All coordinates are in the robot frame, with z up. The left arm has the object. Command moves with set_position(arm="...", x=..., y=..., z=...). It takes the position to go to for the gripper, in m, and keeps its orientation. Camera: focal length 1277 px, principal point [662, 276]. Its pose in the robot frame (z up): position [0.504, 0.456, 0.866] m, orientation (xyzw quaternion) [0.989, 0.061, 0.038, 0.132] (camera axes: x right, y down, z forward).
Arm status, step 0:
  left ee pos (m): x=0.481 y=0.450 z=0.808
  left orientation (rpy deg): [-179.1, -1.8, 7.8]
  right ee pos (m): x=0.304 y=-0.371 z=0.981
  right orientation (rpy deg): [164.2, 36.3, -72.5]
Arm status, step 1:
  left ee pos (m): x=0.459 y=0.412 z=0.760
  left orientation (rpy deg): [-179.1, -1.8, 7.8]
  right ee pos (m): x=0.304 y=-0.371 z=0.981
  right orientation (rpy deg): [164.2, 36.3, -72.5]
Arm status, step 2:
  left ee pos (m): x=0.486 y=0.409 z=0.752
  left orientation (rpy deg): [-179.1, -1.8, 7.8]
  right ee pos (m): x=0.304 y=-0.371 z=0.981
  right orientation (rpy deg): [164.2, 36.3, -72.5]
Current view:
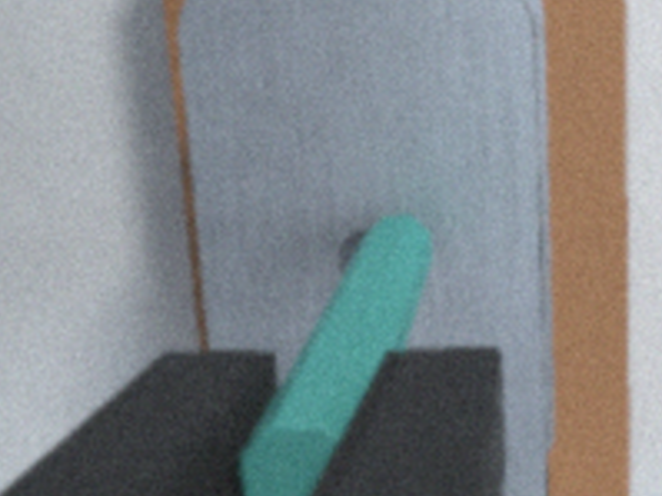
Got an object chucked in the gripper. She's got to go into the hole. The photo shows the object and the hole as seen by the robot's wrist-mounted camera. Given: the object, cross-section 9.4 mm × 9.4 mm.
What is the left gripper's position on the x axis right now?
0.486 m
